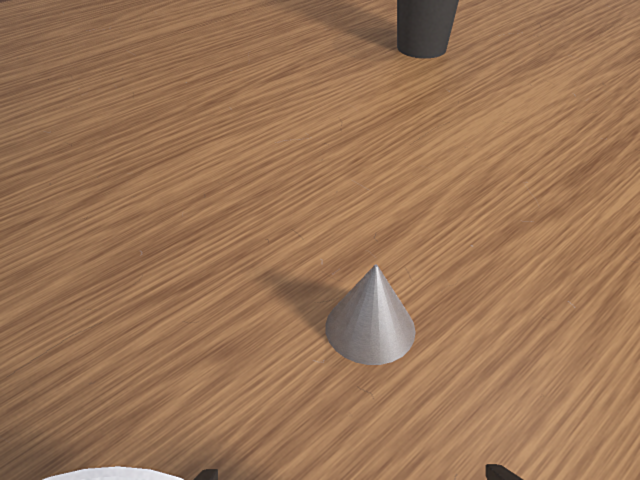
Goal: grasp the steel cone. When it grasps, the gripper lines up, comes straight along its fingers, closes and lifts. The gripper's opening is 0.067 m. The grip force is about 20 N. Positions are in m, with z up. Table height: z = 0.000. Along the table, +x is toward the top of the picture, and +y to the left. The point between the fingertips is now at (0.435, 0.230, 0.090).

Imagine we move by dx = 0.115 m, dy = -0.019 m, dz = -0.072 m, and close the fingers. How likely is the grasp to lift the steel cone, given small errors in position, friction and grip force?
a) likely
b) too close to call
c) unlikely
c
